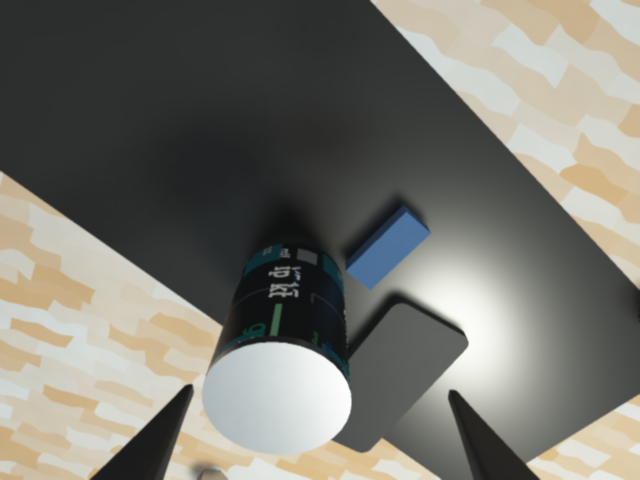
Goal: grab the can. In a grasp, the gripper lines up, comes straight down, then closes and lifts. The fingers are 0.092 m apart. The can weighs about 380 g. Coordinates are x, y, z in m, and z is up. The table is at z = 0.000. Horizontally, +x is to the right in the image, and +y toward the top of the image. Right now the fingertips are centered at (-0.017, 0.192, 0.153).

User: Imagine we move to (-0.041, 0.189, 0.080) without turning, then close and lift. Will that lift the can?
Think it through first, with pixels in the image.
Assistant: Open fingertips: (186, 288) and (366, 292)
Their height above the table: 0.080 m
Way in: clear.
Between the pads: nothing. They close 0.006 m to the side of it.
Answer: No.
